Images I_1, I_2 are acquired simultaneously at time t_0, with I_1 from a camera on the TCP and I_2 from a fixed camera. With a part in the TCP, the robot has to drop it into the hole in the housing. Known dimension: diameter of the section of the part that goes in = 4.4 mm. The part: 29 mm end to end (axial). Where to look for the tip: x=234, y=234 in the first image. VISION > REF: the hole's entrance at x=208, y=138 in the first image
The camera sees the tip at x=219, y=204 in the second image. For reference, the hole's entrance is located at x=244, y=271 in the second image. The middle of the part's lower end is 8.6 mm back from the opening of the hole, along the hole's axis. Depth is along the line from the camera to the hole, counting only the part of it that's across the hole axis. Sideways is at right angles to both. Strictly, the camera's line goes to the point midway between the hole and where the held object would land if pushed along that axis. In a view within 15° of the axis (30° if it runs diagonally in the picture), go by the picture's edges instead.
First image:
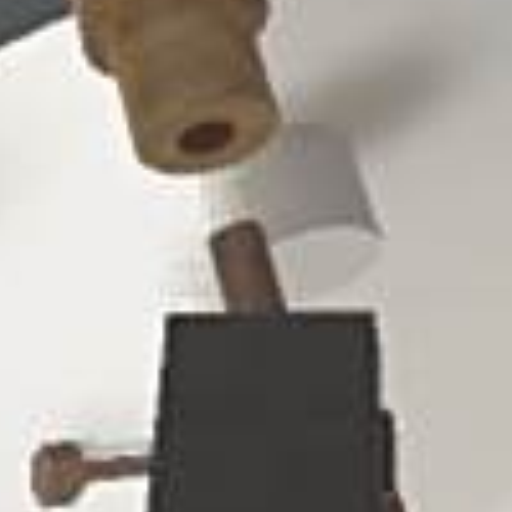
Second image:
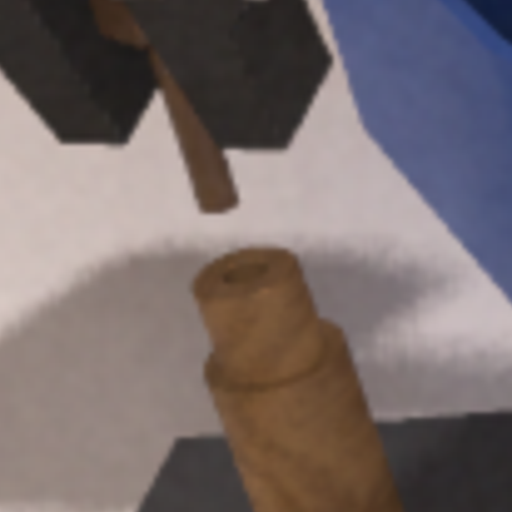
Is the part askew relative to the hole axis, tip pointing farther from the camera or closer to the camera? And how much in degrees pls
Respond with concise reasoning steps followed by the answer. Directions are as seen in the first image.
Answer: If it were straight, the part would be seen about 64° from end-on
It's seen about 66° from end-on
Its back end leans 66 - 64 = 2° farther from the camera, so its tip points closer to the camera
So: 2° closer
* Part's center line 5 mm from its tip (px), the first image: x=252, y=295
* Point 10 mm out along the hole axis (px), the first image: x=241, y=250
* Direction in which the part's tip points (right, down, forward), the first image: [-0.28, -0.81, 0.52]
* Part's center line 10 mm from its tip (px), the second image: x=193, y=123
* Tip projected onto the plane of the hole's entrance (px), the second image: x=243, y=272
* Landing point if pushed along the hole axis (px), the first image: x=207, y=139
